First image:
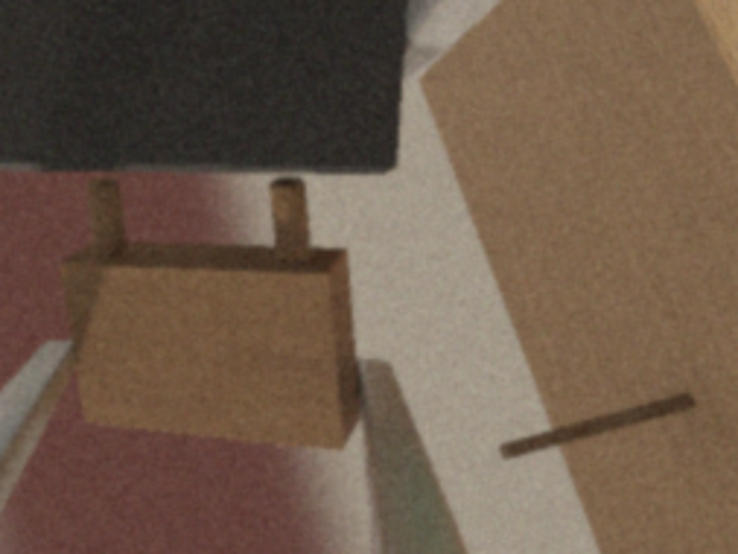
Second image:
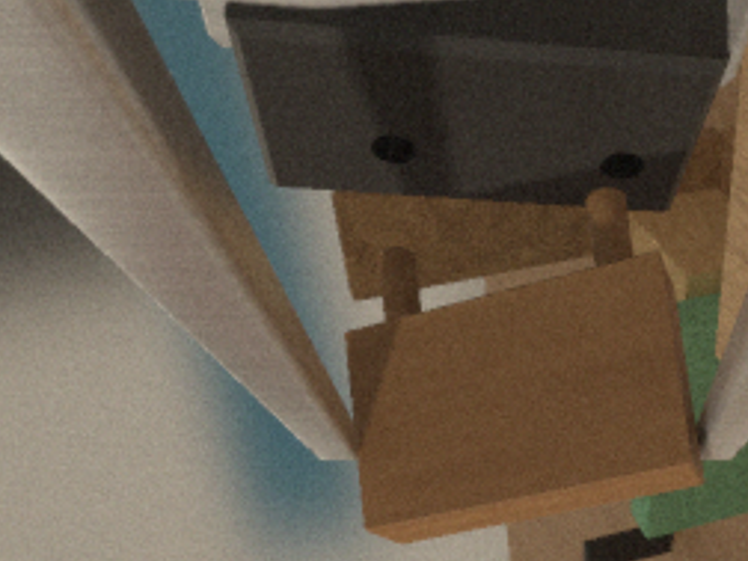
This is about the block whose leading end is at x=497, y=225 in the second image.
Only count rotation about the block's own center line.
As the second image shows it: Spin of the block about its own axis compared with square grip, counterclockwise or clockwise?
Counterclockwise
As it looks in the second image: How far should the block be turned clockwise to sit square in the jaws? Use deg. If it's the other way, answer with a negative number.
17
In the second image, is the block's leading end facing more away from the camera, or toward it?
Away
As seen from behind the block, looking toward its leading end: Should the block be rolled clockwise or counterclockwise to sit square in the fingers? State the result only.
Clockwise
